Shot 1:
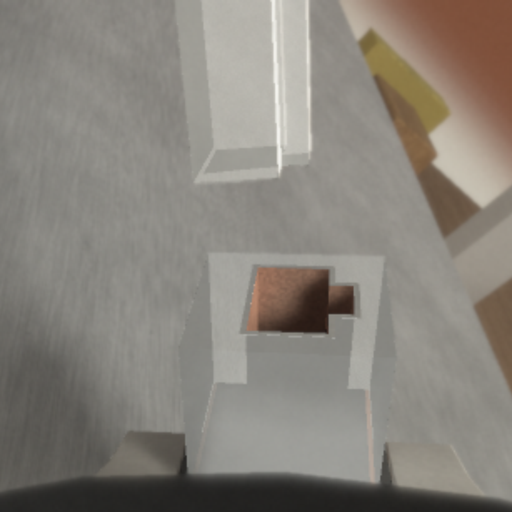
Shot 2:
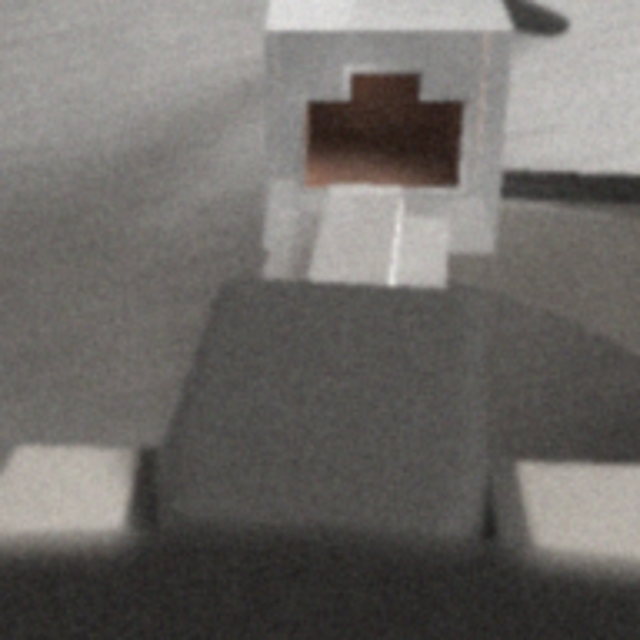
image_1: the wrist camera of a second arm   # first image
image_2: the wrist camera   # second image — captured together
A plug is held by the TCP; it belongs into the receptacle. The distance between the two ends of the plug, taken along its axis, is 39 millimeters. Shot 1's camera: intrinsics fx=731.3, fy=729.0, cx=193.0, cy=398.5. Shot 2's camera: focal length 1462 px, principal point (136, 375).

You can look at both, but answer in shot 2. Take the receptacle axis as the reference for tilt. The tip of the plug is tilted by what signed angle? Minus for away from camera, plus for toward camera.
+3°
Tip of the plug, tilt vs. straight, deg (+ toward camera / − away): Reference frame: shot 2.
3°
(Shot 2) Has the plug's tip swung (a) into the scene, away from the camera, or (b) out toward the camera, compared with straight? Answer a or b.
b
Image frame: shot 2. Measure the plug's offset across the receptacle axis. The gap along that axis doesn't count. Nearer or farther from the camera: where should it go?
nearer
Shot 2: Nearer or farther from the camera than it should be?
farther
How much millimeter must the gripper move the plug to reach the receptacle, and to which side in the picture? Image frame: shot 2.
1.8 mm to the right
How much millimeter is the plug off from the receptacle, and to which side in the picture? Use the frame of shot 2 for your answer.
1.8 mm to the left
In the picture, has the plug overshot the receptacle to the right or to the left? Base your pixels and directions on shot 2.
It has overshot to the left.
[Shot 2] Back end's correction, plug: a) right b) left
a
